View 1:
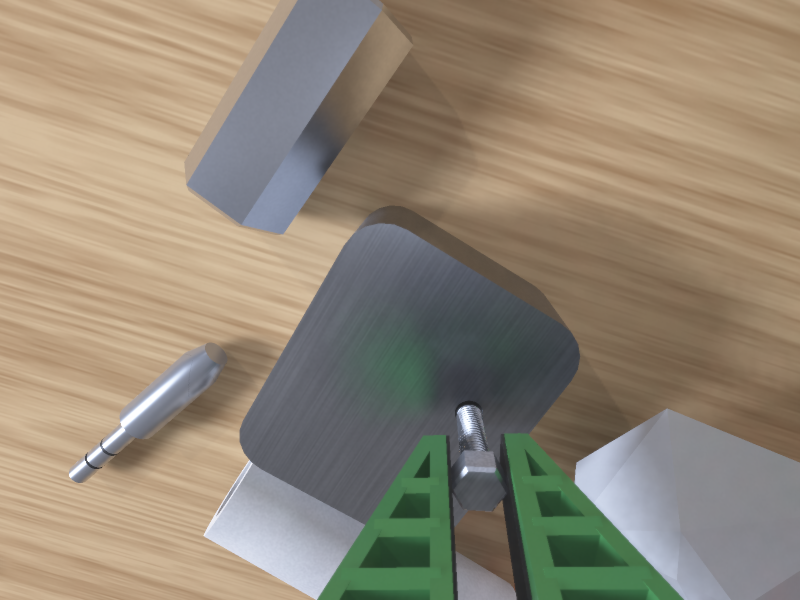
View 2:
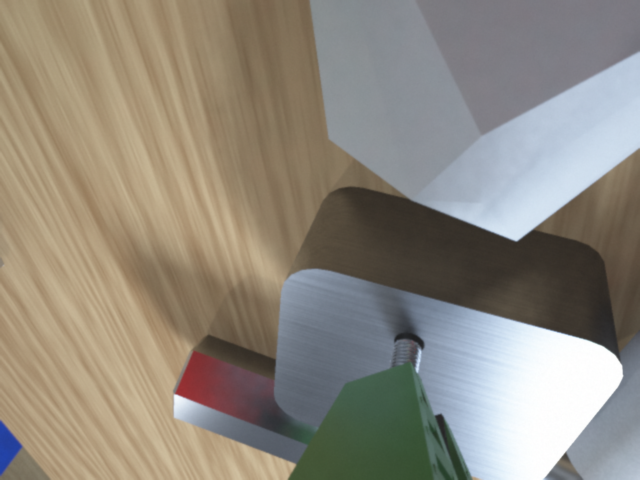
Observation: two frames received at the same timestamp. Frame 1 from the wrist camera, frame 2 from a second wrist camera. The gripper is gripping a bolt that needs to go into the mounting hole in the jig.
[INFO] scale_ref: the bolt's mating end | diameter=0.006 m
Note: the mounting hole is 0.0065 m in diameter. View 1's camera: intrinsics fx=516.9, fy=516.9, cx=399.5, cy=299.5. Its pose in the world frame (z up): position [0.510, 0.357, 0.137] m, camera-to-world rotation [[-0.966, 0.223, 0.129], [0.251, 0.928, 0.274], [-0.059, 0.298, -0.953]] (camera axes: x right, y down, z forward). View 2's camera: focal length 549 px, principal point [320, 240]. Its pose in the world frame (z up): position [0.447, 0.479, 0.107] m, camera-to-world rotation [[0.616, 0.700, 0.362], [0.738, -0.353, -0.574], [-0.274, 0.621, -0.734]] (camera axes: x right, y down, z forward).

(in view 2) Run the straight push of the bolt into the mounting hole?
Yes. It's lined up and straight, so push it straight in.

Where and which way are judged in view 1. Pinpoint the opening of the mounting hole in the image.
[468, 413]

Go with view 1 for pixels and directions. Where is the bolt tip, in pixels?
[469, 415]

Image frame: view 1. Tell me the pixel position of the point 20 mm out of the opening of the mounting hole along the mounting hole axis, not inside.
[476, 465]

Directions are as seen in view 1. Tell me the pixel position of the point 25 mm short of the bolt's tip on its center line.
[478, 485]

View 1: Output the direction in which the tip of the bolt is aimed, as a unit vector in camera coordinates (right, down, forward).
[0.06, -0.30, 0.95]

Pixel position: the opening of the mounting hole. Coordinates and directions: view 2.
[409, 343]

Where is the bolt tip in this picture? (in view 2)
[407, 347]

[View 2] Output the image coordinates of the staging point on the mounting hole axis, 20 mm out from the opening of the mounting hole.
[392, 425]

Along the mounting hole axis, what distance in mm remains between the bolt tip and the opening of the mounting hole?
1.3 mm

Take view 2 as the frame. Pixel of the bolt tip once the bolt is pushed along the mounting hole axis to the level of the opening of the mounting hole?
[408, 343]

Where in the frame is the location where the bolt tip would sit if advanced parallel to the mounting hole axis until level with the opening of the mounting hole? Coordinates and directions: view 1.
[468, 412]
